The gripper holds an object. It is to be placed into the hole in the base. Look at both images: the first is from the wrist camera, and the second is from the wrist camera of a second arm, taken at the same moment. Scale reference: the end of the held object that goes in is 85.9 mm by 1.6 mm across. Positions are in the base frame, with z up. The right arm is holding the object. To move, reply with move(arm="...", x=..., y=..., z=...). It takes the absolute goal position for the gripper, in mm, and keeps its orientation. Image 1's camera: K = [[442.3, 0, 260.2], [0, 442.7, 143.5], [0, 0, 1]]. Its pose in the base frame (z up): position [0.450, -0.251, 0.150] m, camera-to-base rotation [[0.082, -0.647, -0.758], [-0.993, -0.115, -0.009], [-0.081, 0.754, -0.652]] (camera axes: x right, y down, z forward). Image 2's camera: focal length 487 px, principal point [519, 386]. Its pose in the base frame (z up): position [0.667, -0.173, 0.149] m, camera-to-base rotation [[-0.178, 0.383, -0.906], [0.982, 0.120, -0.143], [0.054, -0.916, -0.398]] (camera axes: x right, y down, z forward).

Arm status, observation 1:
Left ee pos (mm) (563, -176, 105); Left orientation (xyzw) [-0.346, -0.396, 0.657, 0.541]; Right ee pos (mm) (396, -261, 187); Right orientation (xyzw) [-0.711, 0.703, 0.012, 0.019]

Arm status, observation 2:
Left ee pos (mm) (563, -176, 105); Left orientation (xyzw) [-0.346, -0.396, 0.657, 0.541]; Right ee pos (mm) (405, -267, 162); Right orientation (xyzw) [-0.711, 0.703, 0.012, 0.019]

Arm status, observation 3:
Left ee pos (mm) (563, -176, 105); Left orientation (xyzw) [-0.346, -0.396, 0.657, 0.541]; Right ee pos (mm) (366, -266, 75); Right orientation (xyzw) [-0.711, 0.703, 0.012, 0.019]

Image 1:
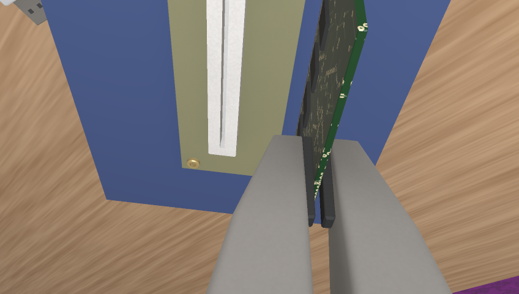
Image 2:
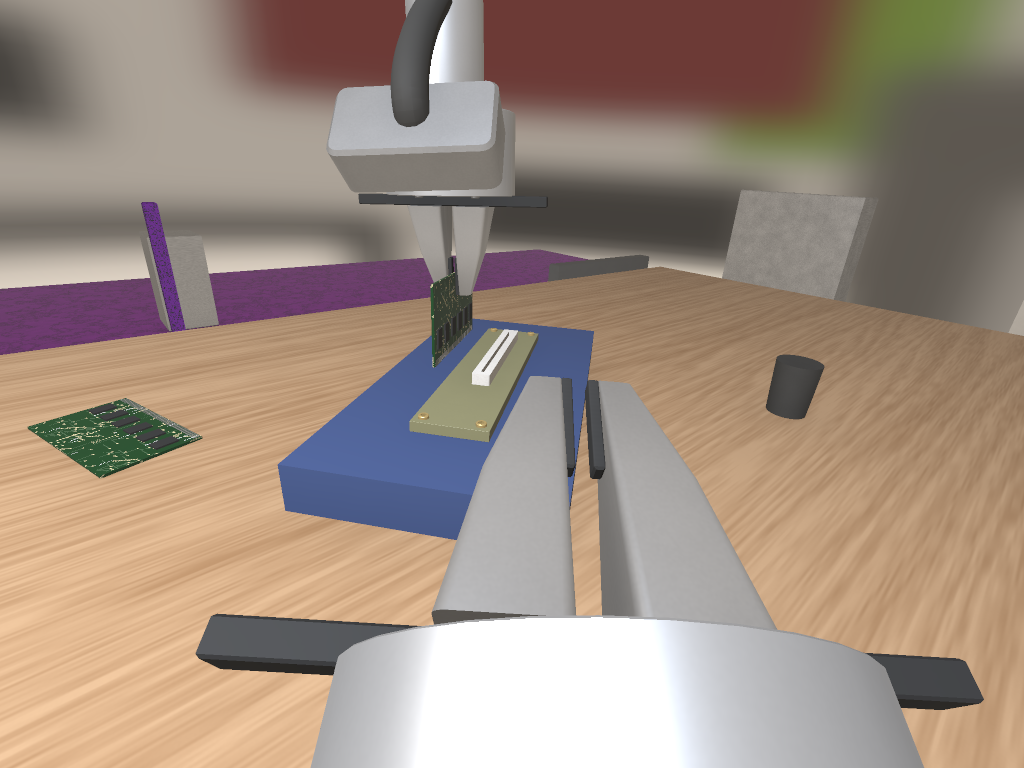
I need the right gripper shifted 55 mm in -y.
move(arm="right", x=366, y=-321, z=75)

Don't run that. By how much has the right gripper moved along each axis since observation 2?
(-39, 1, -87)
